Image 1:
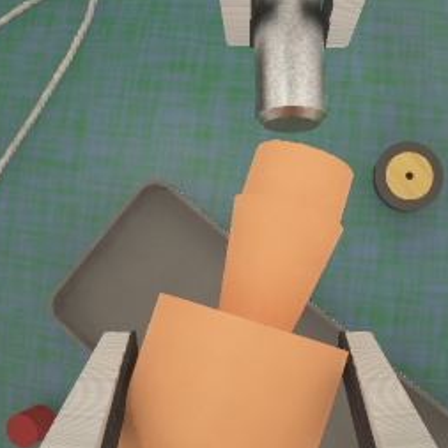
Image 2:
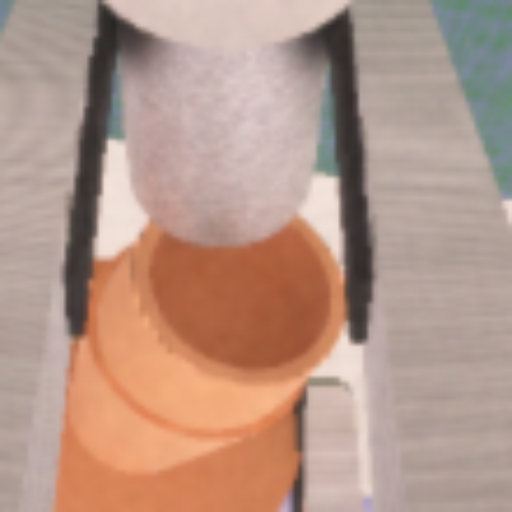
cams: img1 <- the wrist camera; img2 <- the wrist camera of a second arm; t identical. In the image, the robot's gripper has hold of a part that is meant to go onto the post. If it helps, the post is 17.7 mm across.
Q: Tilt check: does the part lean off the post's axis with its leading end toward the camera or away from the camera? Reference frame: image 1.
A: away
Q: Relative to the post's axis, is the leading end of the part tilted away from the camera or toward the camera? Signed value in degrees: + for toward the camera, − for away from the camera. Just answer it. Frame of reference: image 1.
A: -5.3
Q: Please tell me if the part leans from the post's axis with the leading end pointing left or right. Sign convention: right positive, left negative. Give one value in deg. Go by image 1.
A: 17.6
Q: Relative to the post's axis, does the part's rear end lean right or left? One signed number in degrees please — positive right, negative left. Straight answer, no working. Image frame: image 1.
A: -17.6
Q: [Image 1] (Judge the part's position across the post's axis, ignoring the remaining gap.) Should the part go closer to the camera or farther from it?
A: Farther
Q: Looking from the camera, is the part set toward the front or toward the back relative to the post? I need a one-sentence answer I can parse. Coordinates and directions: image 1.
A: It is set toward the front.
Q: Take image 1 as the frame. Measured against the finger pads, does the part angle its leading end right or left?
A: right
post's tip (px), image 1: (291, 125)
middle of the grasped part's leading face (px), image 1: (305, 161)
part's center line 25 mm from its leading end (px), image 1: (272, 266)
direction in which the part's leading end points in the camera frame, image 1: [0.31, -0.91, 0.27]
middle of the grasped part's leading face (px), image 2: (242, 284)
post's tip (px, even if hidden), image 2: (220, 174)
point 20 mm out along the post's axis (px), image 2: (218, 257)
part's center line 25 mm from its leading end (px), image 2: (167, 372)
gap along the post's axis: 10.8 mm
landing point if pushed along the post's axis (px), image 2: (244, 240)
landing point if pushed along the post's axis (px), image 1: (303, 116)
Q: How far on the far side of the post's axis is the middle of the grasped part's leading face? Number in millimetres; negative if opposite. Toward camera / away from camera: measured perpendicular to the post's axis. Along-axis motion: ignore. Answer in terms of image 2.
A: -7.0
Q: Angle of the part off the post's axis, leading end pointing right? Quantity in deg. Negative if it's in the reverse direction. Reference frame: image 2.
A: 18.0
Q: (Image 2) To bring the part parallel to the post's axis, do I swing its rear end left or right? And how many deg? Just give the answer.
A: 18.0° right
